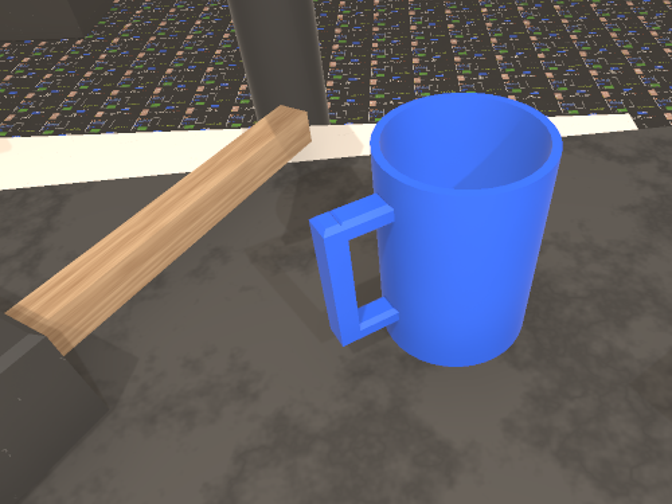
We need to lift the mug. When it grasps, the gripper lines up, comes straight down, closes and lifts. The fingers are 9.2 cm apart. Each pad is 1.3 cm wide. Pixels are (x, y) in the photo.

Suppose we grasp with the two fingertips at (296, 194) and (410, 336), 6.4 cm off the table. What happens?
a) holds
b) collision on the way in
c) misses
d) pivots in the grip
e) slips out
a
